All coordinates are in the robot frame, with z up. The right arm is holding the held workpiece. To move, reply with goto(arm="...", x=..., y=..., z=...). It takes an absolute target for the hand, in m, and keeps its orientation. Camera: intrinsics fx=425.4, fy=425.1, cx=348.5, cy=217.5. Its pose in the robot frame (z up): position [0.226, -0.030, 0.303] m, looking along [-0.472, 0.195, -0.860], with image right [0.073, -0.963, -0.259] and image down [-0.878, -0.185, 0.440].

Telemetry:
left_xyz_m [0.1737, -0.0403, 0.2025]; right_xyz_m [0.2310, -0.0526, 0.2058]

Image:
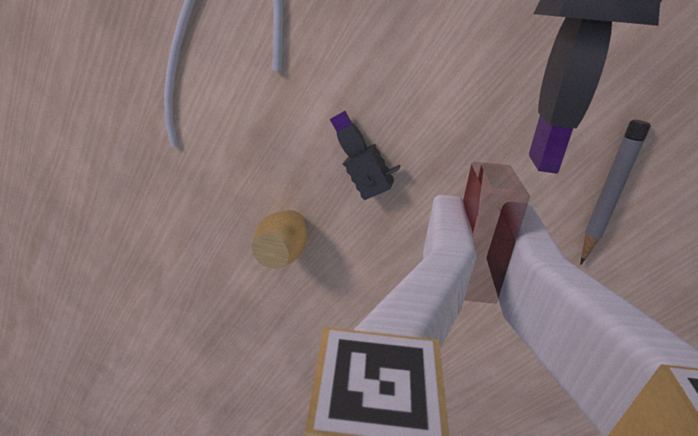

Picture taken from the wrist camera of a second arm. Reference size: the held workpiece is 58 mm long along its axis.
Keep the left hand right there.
goto(arm="left", x=0.1737, y=-0.0403, z=0.2025)

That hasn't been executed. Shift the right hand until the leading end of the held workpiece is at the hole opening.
goto(arm="right", x=0.2277, y=-0.0441, z=0.2087)
